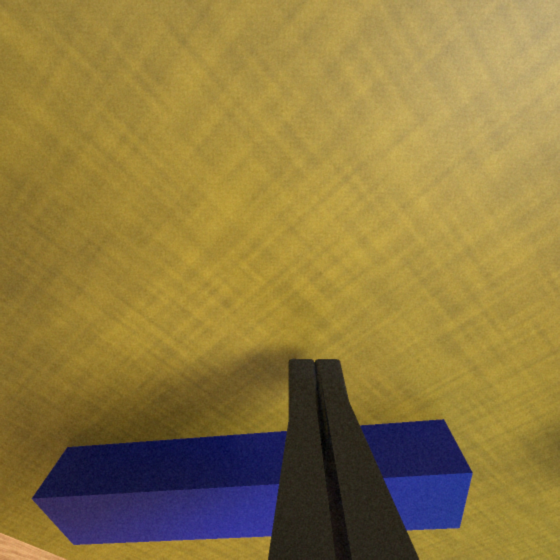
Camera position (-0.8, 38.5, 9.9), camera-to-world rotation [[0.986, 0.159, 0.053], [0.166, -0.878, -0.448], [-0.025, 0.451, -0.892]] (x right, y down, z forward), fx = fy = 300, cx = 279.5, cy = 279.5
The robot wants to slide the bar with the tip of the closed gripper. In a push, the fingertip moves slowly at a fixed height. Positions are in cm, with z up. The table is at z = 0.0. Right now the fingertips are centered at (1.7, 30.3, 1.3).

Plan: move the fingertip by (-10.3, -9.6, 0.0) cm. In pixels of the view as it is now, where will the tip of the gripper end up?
(73, 487)

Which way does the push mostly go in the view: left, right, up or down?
left

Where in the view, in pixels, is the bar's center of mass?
(250, 484)

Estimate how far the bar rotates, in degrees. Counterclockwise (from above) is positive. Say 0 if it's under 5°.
10
